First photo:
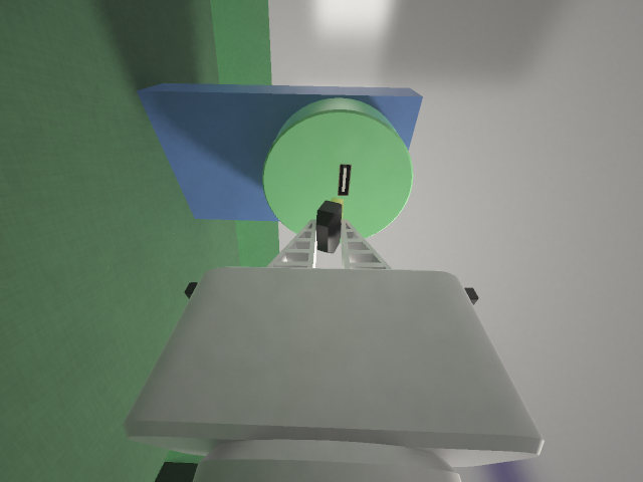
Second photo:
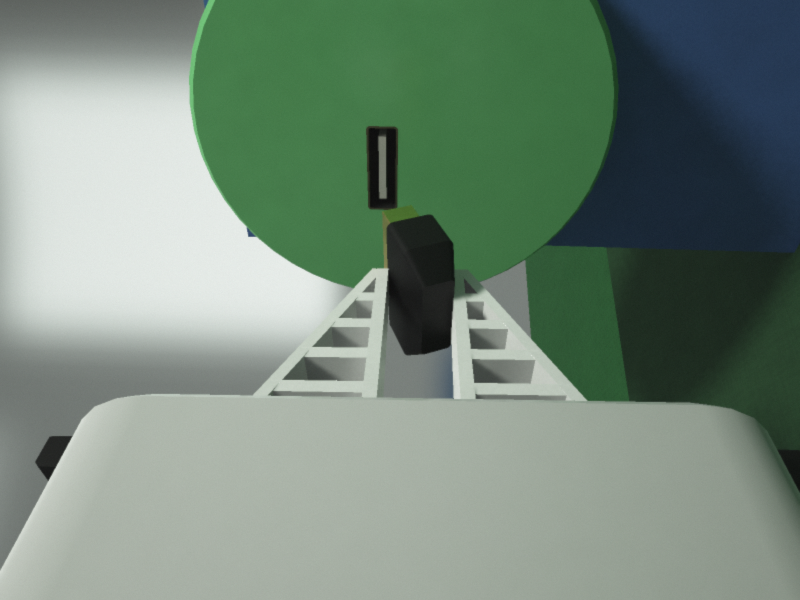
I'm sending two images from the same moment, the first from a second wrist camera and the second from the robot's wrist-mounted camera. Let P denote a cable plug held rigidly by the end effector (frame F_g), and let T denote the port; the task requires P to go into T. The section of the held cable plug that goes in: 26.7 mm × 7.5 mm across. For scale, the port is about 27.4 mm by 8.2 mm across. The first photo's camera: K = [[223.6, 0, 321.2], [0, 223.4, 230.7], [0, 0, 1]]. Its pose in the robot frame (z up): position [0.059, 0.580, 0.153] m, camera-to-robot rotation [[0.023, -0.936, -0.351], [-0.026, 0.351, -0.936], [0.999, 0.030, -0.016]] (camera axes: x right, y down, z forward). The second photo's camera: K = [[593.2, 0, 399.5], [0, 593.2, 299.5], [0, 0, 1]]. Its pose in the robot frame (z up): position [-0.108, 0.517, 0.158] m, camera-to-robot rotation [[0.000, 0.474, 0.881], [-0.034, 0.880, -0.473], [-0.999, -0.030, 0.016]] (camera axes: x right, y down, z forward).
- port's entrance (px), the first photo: (344, 180)
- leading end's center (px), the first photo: (337, 215)
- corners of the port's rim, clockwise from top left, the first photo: (340, 164), (350, 164), (347, 195), (338, 195)
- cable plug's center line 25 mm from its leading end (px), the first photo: (322, 238)
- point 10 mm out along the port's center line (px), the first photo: (344, 187)
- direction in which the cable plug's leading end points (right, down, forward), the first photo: [0.40, -0.60, 0.69]
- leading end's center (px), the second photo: (397, 252)
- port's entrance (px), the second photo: (382, 170)
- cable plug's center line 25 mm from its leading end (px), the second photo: (436, 316)
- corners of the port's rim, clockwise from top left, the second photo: (368, 127), (396, 128), (395, 208), (370, 207)
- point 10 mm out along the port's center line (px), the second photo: (380, 186)
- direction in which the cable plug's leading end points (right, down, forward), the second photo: [-0.34, -0.62, 0.70]
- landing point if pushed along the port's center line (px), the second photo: (402, 166)
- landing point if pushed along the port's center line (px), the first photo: (336, 182)
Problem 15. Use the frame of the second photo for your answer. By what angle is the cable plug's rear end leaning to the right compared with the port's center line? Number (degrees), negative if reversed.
22
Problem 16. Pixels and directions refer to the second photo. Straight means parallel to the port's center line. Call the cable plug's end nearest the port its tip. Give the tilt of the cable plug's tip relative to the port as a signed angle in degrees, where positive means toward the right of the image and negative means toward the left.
-22°
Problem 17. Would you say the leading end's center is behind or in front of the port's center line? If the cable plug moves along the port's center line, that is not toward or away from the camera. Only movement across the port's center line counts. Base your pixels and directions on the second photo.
in front
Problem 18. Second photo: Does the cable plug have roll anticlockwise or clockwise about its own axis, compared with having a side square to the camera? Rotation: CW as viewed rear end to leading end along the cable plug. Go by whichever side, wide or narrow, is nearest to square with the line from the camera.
clockwise
